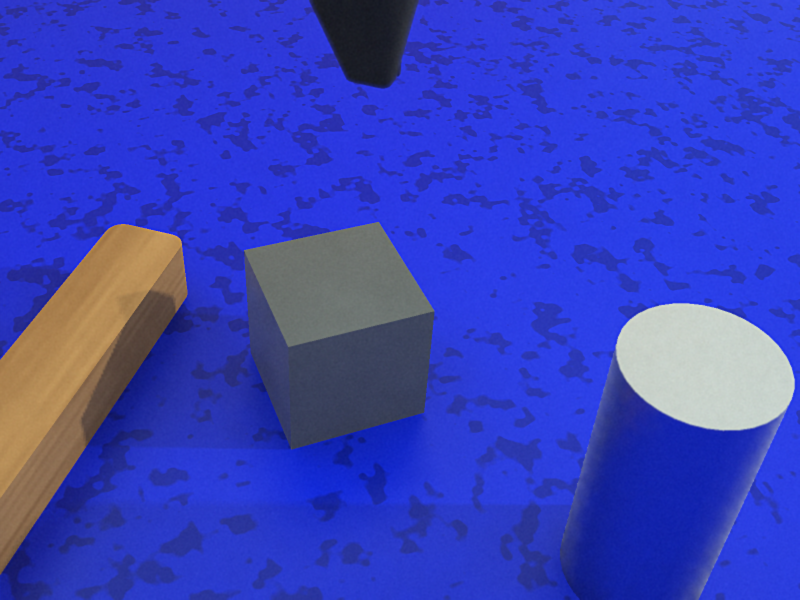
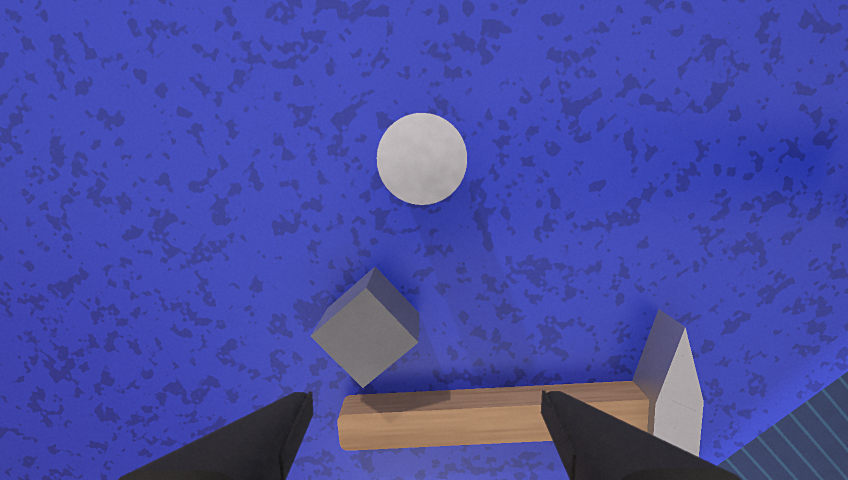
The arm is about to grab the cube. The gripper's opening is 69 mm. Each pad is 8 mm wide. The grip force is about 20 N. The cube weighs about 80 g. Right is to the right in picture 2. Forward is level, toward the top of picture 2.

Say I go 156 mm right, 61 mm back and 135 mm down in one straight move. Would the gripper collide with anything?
No
